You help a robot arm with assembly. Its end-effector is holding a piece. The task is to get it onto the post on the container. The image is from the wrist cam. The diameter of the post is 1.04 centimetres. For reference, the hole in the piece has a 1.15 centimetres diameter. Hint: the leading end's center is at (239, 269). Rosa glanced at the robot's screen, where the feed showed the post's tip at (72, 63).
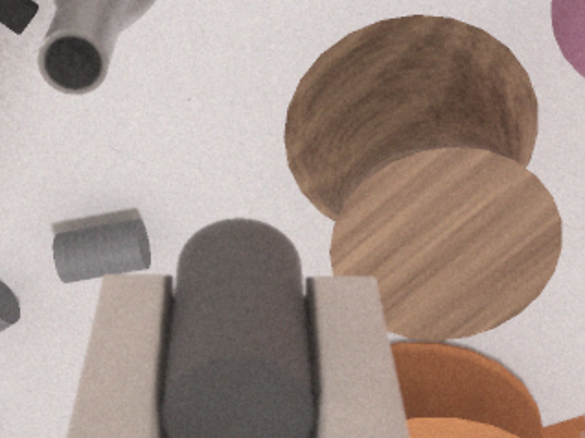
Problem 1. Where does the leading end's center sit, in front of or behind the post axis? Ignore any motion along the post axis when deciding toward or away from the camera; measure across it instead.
behind
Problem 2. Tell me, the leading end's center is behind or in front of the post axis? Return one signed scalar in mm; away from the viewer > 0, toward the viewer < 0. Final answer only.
8.2
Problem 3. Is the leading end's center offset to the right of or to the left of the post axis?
right
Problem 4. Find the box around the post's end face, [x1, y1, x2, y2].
[37, 29, 108, 95]
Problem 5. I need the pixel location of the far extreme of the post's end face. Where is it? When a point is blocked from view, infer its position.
(69, 94)
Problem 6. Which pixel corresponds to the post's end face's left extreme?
(37, 57)
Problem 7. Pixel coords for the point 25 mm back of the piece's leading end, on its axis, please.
(238, 409)
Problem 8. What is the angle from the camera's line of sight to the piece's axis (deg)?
35°
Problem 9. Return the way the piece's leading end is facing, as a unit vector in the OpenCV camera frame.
[0.02, -0.48, 0.88]
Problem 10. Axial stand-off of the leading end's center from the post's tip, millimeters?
33.7 mm
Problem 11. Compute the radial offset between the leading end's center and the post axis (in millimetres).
27.7 mm
